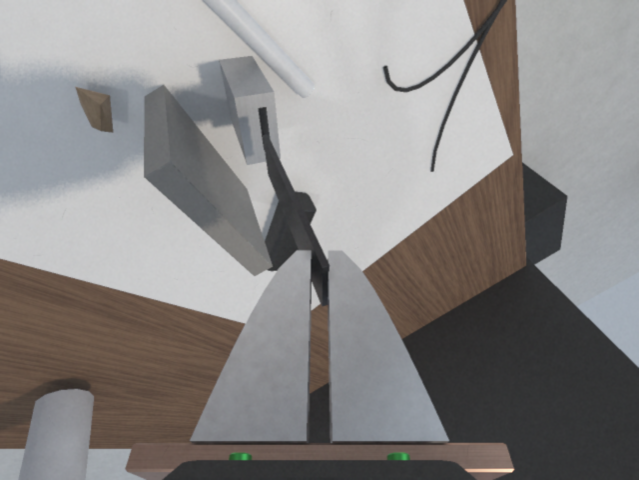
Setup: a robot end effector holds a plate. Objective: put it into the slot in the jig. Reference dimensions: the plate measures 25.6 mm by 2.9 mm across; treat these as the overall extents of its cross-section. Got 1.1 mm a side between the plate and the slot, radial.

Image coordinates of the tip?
[267, 155]

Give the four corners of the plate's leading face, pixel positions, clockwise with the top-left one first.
[262, 134], [267, 134], [272, 173], [267, 174]

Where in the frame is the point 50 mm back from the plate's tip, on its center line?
[292, 212]

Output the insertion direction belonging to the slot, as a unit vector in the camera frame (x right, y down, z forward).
[-0.33, -0.69, 0.64]

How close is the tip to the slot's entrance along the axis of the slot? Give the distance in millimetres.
24.9 mm

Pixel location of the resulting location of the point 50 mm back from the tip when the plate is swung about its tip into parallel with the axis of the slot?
[293, 212]

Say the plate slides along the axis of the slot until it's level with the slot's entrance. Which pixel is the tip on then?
[258, 133]

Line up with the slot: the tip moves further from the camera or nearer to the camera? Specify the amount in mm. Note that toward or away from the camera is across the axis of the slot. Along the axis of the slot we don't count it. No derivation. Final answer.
Nearer, 0.7 mm

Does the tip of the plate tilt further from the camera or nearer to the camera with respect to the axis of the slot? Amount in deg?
0°
